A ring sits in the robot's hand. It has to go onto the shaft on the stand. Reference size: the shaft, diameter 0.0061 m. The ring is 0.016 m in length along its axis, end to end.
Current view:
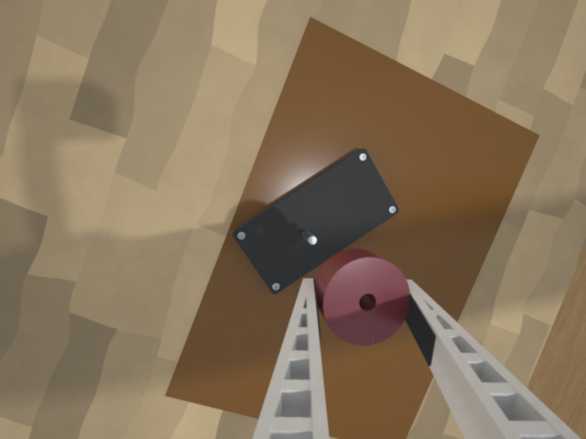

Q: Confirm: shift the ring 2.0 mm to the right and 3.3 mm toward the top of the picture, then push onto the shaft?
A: Yes. It's already straight, so go ahead.
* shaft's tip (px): (313, 240)
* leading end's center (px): (353, 288)
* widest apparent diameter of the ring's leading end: 81 px
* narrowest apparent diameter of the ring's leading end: 75 px
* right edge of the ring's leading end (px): (391, 286)
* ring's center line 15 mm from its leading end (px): (366, 301)
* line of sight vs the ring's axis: 27°
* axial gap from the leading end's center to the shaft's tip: 87.2 mm
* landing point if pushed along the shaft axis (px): (310, 245)
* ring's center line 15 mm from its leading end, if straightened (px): (367, 302)
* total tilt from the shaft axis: 1°
